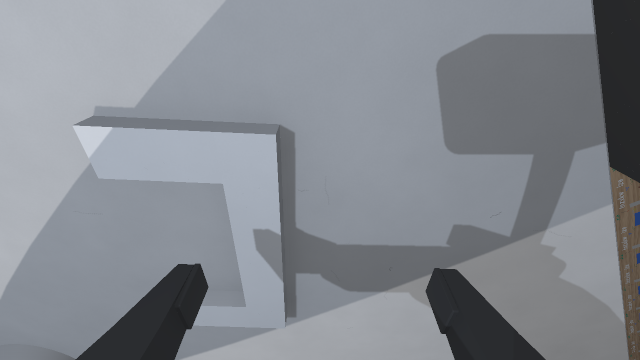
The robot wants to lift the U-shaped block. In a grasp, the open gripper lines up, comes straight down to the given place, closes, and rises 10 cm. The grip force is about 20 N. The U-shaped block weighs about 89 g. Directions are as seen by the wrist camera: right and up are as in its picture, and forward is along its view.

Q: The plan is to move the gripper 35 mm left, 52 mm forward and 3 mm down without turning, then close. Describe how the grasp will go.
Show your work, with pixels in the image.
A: Open fingertips: (185, 249) and (339, 252)
Their height above the table: 7 mm
Way in: clear.
The fingers overlap it by 6 mm from their tips.
Width at the pads: 27 mm
Once gripped, the pads press on it head-on.
Weight: about 89 g
Center of mass: (231, 248), 20 mm horizontally from the middle of where it's gripped
The pads can hold that.
Answer: It's held firmly, and lifts cleanly.

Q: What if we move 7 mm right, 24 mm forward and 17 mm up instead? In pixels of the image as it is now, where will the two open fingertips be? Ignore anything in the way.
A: (238, 226) and (424, 230)

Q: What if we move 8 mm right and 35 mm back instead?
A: (180, 318) and (506, 324)

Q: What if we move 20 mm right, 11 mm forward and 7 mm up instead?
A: (256, 253) and (461, 257)

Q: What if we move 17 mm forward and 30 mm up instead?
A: (219, 203) and (415, 206)

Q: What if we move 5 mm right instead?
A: (217, 275) and (441, 279)
